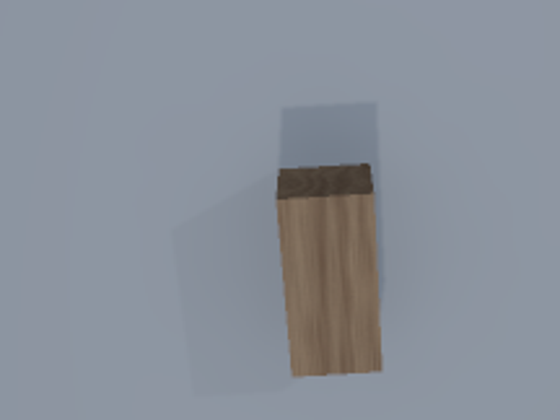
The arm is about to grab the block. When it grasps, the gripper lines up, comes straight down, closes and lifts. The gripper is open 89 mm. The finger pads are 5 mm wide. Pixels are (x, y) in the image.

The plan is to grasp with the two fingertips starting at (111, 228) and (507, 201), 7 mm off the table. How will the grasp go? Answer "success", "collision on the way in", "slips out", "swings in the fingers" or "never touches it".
success
